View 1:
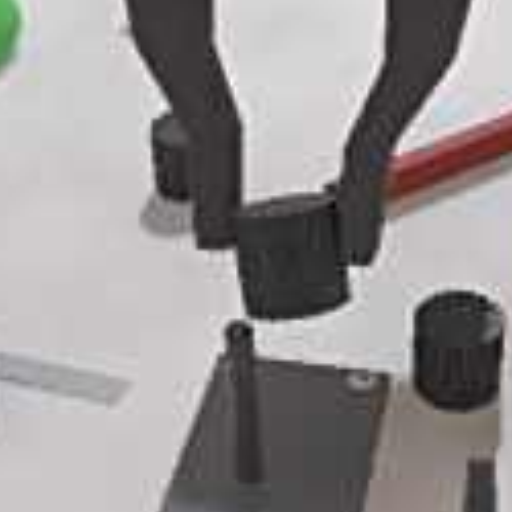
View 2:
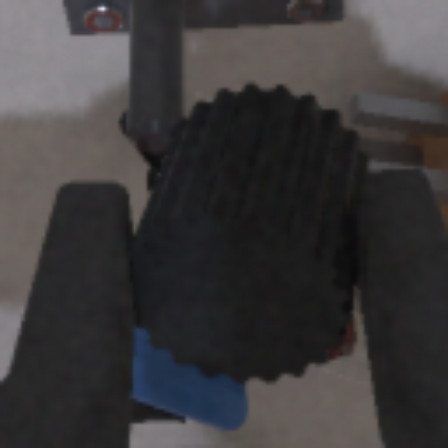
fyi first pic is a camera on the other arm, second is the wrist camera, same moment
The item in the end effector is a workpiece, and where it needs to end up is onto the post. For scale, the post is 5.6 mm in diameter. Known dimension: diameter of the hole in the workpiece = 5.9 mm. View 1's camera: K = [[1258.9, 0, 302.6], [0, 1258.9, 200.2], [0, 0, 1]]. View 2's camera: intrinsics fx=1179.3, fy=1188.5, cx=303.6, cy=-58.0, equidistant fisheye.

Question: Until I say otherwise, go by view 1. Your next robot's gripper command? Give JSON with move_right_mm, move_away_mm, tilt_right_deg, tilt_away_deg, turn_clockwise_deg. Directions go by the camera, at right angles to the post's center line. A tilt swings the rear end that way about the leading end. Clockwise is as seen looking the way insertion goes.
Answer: {"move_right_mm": -11.0, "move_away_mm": 1.0, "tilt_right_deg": 6, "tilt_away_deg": -25, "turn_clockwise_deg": 0}
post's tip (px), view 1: (238, 326)
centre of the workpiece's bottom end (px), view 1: (298, 305)
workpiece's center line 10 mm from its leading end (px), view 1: (289, 251)
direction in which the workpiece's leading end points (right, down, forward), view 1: [0.15, 0.97, 0.18]
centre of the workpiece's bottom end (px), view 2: (269, 169)
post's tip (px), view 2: (156, 143)
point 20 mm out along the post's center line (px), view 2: (158, 333)
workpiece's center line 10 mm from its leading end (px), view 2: (251, 237)
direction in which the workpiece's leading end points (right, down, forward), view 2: [0.14, -0.44, 0.89]
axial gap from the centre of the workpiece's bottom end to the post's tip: 0.0047 m
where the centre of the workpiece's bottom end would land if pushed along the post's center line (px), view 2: (266, 127)
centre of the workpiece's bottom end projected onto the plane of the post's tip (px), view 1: (299, 325)
